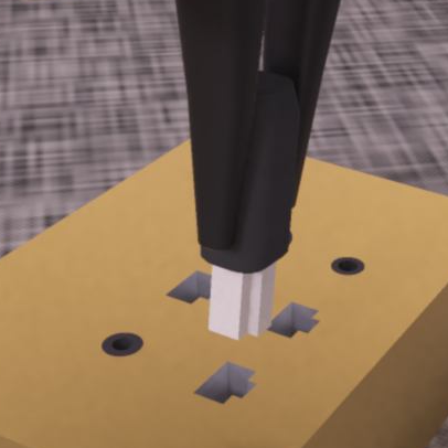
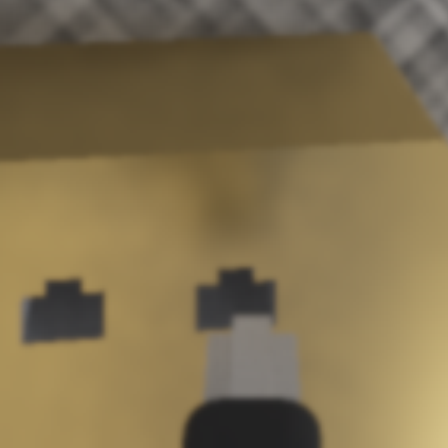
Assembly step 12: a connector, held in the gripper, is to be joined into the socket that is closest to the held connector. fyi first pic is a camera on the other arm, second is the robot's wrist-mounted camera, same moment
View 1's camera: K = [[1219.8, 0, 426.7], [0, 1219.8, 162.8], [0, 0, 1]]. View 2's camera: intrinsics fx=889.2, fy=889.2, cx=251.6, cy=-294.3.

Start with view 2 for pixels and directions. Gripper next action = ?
Tilt the connector's rear end 7° right, pivoting on its leading end. Shift the connector 1.1 mm left and 3.9 mm farther from the camera. Then push it straight in.
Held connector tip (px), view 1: (239, 323)
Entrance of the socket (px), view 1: (225, 382)
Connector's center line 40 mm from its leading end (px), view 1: (253, 130)
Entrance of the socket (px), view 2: (236, 305)
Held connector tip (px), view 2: (252, 357)
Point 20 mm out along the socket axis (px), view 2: (251, 412)
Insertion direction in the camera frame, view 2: [-0.12, -0.01, 0.99]
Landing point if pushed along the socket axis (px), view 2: (239, 278)
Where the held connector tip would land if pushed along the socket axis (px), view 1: (240, 389)
